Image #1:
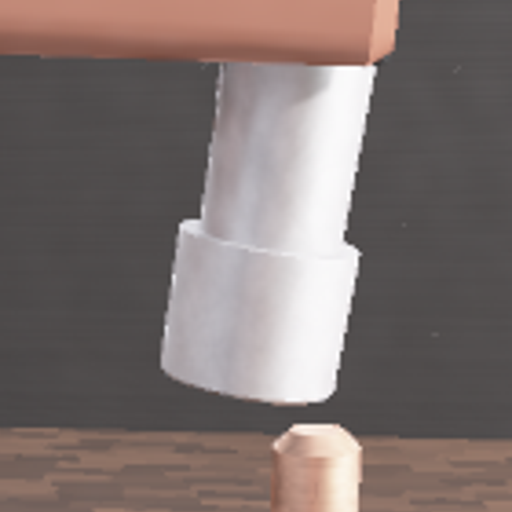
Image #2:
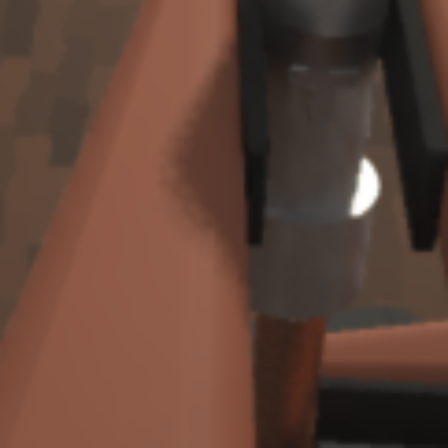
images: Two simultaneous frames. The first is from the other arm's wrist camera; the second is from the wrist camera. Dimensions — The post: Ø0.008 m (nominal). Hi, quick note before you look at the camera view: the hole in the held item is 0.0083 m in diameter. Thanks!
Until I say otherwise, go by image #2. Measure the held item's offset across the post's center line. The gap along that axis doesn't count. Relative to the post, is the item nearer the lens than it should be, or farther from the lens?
Nearer
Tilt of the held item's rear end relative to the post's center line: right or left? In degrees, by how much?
right, 1.1°
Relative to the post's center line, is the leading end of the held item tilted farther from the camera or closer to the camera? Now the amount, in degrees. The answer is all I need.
closer, 8.4°
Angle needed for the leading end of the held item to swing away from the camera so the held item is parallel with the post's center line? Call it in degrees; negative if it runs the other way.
8.4
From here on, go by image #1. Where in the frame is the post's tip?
(317, 429)
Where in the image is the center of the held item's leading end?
(246, 379)
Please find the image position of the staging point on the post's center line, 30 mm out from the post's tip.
(333, 61)
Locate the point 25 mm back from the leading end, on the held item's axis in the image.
(296, 78)
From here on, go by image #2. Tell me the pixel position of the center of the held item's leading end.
(287, 272)
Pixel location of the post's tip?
(298, 254)
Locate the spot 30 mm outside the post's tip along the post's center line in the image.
(319, 40)
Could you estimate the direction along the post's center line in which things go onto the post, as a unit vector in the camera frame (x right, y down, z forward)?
[-0.01, 0.79, 0.61]
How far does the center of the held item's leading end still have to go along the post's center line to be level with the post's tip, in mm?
4 mm
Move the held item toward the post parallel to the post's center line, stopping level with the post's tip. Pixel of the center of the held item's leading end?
(285, 298)
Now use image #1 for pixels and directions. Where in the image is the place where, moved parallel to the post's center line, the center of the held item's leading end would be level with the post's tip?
(245, 424)
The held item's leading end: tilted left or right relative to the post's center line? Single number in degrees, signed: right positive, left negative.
-8.2
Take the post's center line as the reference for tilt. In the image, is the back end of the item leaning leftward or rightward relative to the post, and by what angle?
Rightward, 8.2°
